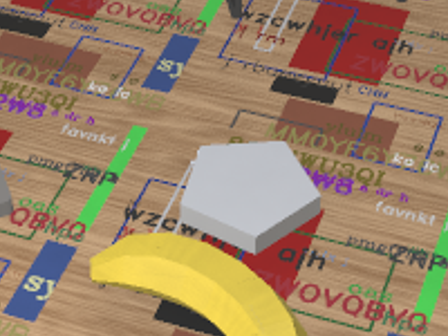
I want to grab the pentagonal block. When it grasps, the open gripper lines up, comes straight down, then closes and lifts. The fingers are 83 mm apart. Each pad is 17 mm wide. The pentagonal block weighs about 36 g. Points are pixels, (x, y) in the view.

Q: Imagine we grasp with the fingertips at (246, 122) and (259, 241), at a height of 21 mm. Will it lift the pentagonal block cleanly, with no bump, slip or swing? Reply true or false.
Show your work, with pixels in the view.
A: Way in: clear.
Between the pads: nothing. They close 8 mm short of it.
Answer: false
